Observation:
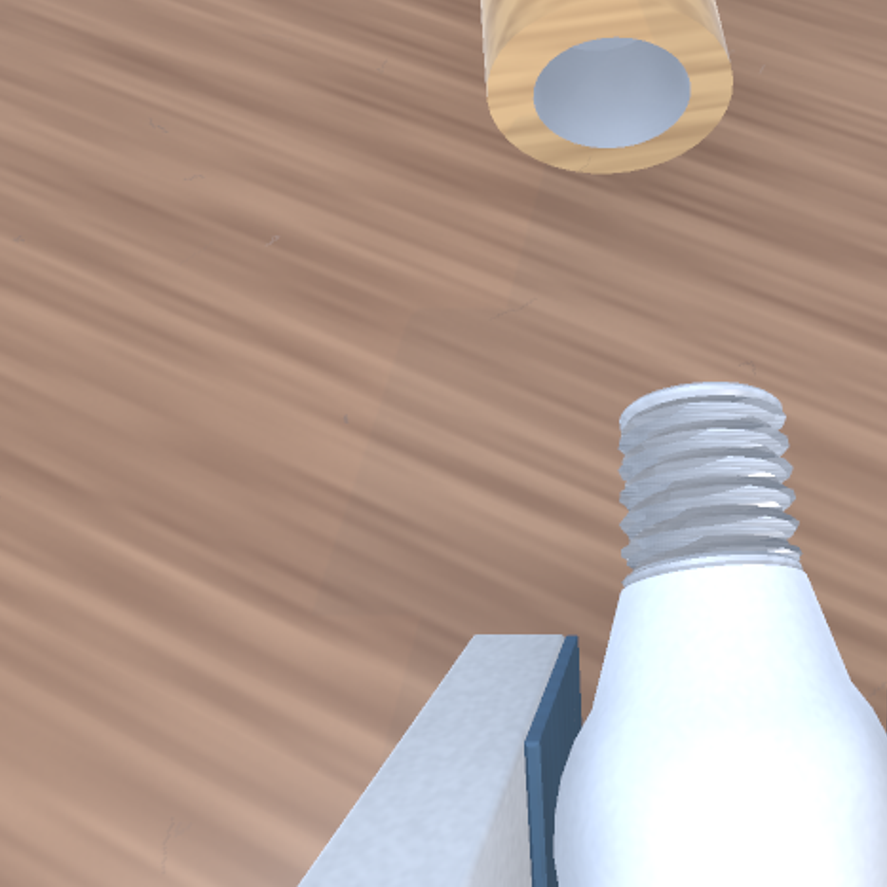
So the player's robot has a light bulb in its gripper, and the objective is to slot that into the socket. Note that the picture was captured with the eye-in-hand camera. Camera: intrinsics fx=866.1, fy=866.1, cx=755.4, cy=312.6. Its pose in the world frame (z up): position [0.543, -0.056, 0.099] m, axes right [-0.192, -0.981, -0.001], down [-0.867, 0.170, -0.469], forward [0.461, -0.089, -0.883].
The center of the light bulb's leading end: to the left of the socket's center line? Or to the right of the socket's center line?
Right

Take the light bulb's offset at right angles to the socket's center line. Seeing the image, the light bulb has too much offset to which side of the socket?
The right

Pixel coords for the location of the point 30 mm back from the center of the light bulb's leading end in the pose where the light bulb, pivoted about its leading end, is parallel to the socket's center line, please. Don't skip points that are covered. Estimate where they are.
[759, 739]

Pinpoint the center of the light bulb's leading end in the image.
[701, 413]

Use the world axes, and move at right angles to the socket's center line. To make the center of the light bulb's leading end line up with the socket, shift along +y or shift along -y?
+y

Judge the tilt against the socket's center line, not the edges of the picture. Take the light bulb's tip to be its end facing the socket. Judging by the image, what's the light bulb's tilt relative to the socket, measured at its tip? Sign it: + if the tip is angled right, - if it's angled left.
5°

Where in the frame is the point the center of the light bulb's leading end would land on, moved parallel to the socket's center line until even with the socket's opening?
[648, 112]

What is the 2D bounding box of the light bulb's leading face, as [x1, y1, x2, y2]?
[624, 381, 776, 440]

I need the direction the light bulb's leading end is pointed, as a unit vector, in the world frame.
[1.00, -0.09, 0.00]

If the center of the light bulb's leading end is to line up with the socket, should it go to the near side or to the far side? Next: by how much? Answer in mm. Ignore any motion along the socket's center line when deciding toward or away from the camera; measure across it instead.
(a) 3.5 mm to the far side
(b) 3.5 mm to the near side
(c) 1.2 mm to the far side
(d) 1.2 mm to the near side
b

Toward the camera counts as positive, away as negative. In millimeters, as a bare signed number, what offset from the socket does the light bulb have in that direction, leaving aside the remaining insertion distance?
-3.5

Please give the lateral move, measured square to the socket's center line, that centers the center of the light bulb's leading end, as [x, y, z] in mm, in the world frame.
[0.0, 3.7, 3.6]

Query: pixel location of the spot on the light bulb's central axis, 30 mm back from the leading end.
[726, 744]

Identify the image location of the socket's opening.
[613, 96]

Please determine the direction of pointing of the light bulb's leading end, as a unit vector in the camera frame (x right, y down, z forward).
[-0.10, -0.88, 0.47]
